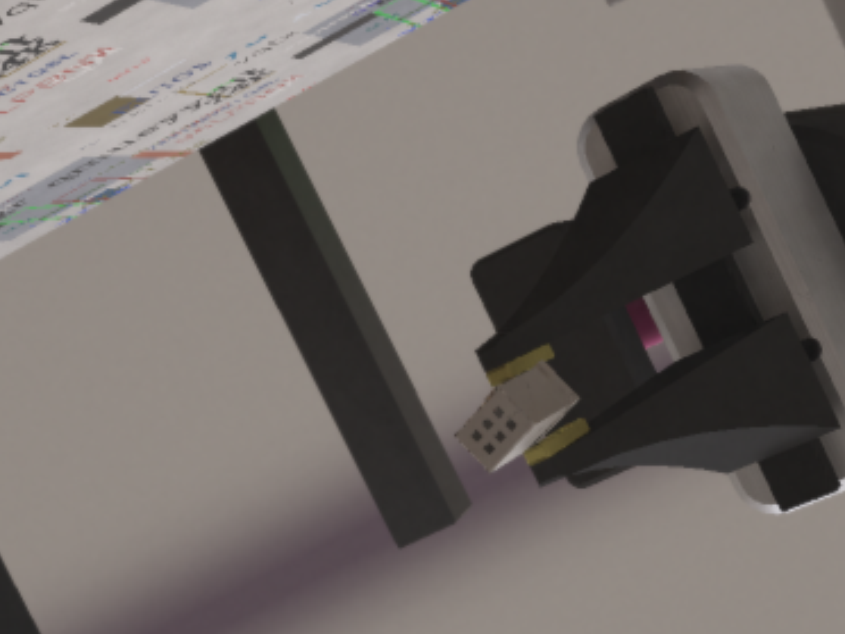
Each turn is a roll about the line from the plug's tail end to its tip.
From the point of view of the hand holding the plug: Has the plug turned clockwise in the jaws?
Yes
